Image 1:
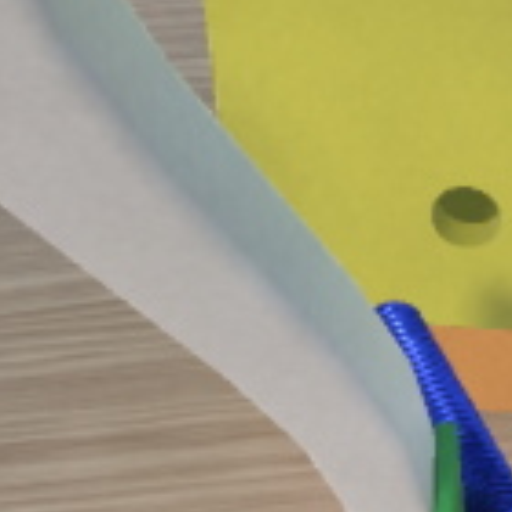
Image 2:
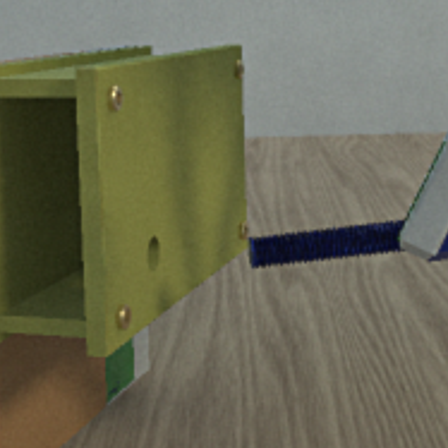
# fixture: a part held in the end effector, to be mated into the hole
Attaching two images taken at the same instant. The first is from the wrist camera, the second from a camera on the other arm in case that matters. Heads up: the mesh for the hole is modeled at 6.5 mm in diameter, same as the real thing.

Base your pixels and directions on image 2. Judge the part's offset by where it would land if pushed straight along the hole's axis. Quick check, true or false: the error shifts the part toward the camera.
True
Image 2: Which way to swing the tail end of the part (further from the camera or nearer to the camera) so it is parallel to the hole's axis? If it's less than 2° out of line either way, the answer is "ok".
nearer
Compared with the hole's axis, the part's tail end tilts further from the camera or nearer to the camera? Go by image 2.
further
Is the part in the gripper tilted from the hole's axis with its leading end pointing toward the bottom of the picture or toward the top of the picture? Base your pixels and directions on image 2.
down
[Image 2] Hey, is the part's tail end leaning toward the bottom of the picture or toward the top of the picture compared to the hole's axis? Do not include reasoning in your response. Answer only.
up
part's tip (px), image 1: [389, 329]
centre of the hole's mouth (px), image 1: [466, 217]
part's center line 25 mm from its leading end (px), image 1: [487, 504]
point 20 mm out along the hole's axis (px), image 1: [439, 351]
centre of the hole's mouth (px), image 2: [153, 253]
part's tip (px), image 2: [250, 253]
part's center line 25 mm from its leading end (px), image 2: [387, 237]
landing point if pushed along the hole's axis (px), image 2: [144, 248]
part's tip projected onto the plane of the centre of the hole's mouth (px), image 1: [419, 196]
